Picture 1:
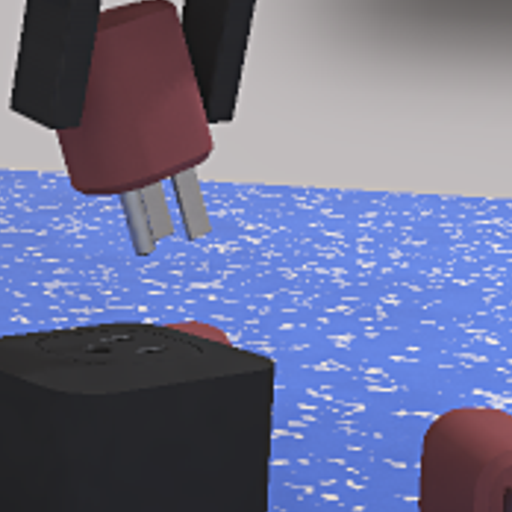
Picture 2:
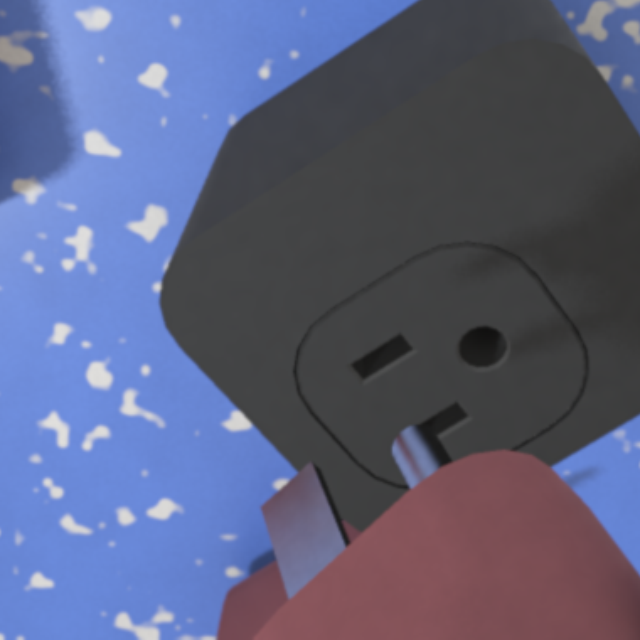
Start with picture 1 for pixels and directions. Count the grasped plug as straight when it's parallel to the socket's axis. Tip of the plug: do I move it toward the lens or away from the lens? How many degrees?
Toward the lens, 2°

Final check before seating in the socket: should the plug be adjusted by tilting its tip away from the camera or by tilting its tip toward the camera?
It should be adjusted by tilting its tip 2° toward the camera.

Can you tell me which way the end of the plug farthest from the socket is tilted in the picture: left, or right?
Left

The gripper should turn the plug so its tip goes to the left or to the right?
So the tip goes to the left.

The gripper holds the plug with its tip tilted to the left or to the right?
The tip is tilted to the right.

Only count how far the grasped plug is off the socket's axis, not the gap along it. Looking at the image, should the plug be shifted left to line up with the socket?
Yes

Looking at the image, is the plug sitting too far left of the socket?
No

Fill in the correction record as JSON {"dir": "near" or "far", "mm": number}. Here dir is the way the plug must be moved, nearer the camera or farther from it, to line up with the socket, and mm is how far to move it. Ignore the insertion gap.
{"dir": "far", "mm": 3.3}

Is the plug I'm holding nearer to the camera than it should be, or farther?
It's nearer than it should be.

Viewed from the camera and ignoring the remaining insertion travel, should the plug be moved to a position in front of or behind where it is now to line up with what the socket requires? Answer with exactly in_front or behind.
behind
